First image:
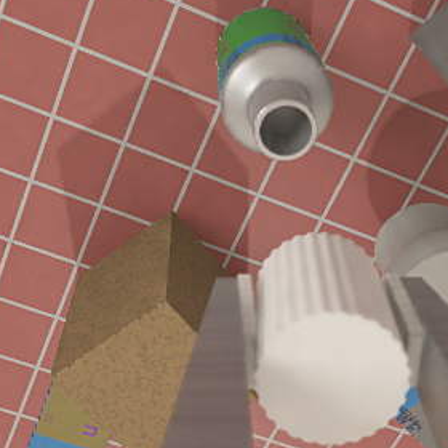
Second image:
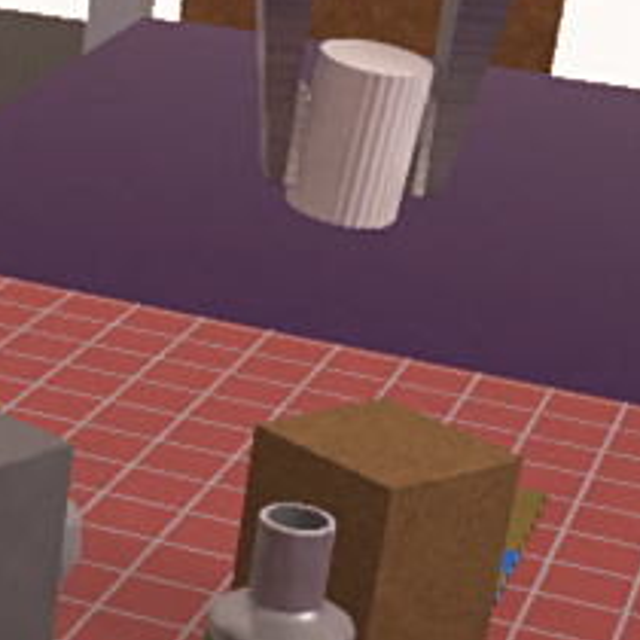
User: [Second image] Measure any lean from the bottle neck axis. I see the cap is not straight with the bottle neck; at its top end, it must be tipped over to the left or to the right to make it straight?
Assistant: It must be tipped to the left.
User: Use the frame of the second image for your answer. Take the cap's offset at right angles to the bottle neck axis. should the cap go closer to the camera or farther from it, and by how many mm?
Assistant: closer to the camera, 7.6 mm
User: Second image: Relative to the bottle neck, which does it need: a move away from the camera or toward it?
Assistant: toward
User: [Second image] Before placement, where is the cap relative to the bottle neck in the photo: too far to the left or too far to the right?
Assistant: It's too far to the left.
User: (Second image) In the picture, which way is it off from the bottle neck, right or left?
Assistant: left
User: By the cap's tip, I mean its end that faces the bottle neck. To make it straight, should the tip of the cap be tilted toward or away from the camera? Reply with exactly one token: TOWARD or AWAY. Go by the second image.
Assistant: TOWARD
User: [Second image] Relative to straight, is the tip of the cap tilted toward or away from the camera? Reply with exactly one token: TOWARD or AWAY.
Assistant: AWAY
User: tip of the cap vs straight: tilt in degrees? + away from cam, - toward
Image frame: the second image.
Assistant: +4°
